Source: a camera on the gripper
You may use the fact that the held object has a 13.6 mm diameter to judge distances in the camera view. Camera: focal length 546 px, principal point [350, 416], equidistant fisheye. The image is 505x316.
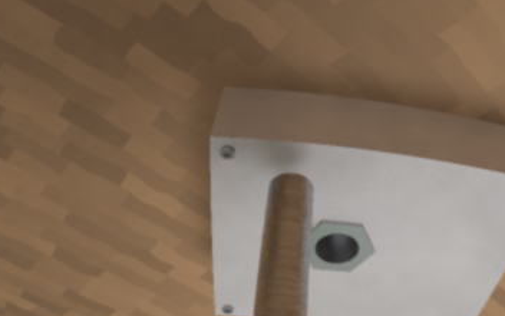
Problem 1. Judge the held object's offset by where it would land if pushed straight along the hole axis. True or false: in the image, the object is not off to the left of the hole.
False
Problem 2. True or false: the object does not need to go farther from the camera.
False
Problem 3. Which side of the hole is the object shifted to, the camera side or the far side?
The camera side, 38 mm.
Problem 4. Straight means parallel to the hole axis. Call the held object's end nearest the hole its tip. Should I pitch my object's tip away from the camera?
Yes.
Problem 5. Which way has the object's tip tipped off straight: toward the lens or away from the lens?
Toward the lens, by 4°.
